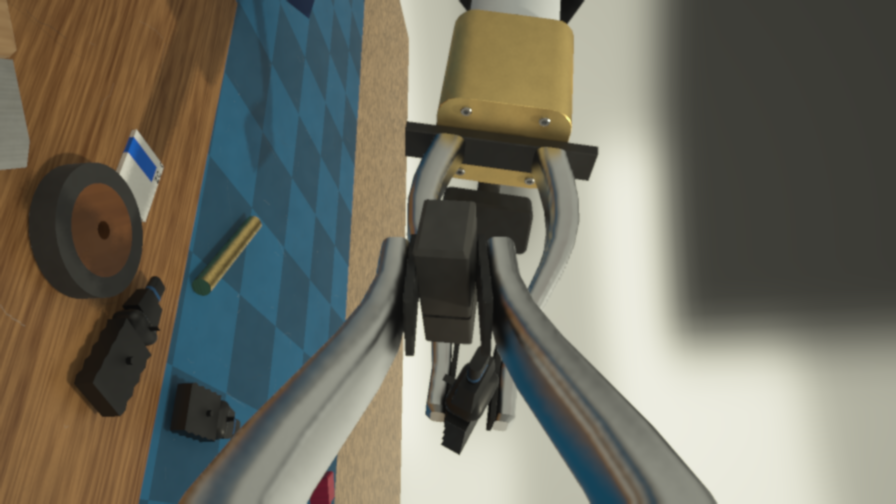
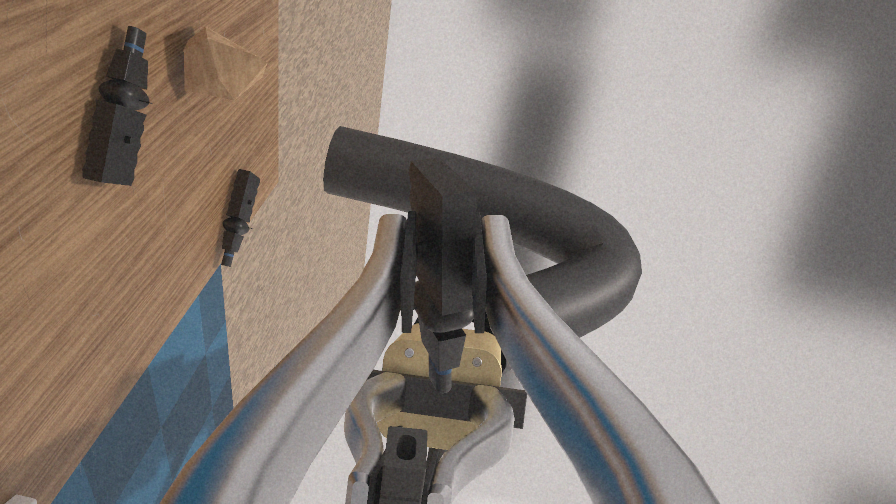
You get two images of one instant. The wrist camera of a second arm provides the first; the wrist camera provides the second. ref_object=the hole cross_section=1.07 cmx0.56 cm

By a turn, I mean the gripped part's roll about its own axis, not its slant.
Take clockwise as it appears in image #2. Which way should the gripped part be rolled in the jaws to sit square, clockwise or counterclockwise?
Clockwise
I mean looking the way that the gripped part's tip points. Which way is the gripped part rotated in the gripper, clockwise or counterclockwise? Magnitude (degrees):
Counterclockwise, 21 deg
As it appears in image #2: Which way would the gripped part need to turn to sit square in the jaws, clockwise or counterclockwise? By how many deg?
Clockwise, 21 deg
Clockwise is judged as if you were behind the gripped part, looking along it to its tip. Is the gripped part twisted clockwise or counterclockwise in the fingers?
Counterclockwise
